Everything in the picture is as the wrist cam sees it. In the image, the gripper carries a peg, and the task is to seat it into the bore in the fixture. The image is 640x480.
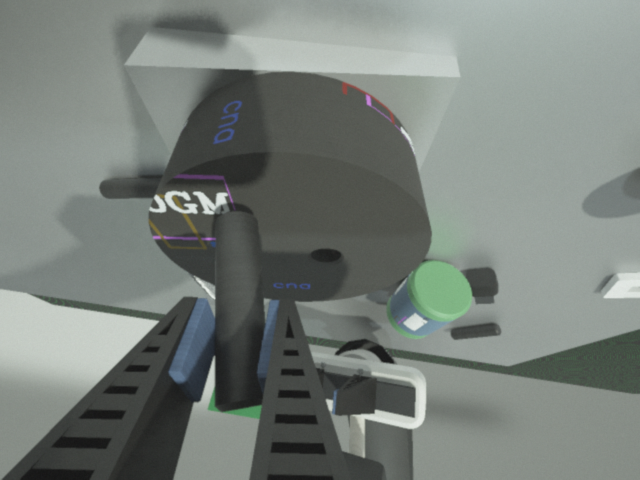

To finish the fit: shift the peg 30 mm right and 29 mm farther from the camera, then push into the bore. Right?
No. Tilt the peg's back end 11° left, pivoting on its tip. Then make that move, and slide it straight in.
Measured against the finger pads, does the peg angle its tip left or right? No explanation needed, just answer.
left
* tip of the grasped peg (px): (237, 219)
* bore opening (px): (325, 257)
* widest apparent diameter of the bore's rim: 30 px
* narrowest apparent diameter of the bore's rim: 15 px
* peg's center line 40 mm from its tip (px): (242, 369)
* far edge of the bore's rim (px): (323, 264)
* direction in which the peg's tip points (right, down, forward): [-0.16, -0.87, 0.47]
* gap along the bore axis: 6 mm
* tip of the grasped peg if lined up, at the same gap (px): (325, 271)
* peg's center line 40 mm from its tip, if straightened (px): (205, 370)
